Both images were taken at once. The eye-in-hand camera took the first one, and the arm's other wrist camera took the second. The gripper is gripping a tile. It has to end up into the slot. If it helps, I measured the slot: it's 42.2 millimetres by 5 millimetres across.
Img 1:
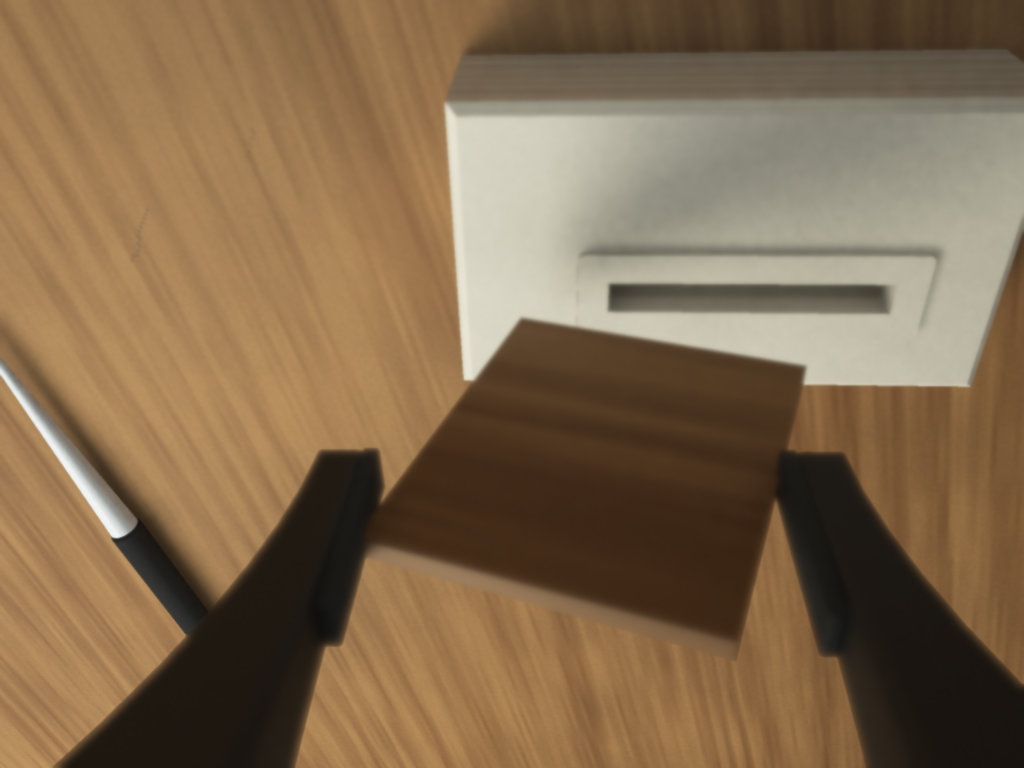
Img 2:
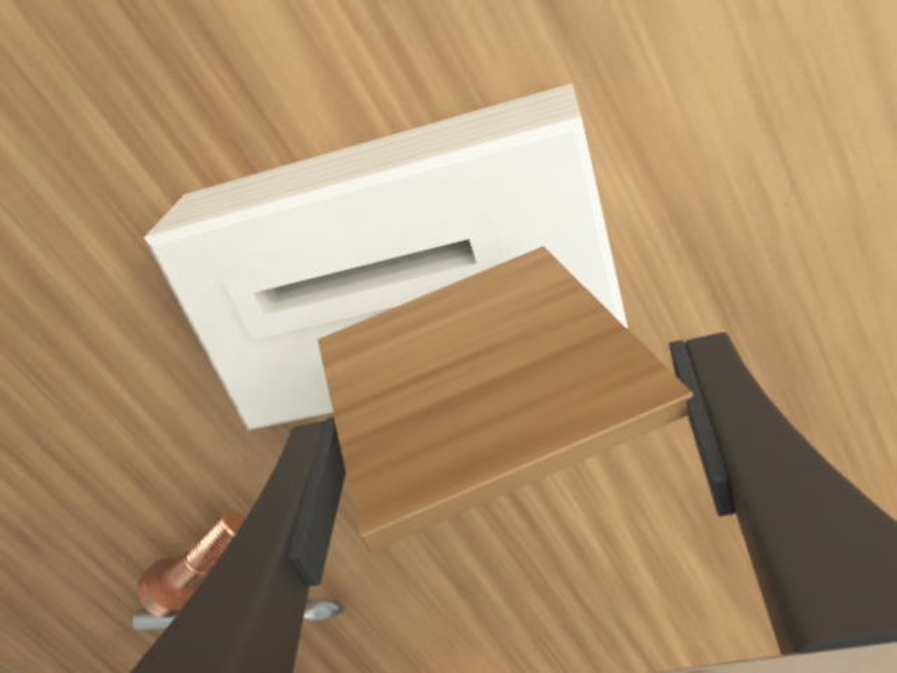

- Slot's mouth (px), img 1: (749, 298)
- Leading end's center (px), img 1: (656, 348)
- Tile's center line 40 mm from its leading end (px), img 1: (560, 540)
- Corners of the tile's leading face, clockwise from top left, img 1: (521, 316), (807, 364), (803, 382), (522, 333)
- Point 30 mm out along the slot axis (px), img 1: (786, 422)
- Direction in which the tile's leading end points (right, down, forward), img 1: [0.38, -0.55, 0.75]
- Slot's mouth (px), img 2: (362, 278)
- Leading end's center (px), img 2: (433, 298)
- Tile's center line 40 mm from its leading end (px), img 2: (509, 432)
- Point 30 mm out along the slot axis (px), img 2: (330, 370)
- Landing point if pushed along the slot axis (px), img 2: (440, 260)
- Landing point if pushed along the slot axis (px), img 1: (649, 296)

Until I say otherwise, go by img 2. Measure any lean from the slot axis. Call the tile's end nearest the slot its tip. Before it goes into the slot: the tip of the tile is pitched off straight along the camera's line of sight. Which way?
Away from the lens

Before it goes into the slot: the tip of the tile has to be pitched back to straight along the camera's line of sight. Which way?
Toward the lens

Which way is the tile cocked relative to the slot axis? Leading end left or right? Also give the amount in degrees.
Left, 16°

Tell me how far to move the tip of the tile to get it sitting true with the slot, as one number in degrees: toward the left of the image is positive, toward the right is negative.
-16°

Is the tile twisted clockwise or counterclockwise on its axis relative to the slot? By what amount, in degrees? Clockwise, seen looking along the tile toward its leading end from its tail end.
Counterclockwise, 1°

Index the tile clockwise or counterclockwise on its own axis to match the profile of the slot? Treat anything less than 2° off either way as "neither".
neither

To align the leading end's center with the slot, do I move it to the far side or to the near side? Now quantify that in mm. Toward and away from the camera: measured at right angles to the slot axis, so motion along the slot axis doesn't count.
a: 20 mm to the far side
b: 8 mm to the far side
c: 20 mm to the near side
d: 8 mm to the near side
b

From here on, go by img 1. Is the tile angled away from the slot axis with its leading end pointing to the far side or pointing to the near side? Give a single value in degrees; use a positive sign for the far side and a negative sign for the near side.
6

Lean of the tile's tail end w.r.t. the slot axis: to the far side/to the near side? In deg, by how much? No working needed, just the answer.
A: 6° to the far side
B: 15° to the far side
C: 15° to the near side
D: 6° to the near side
D
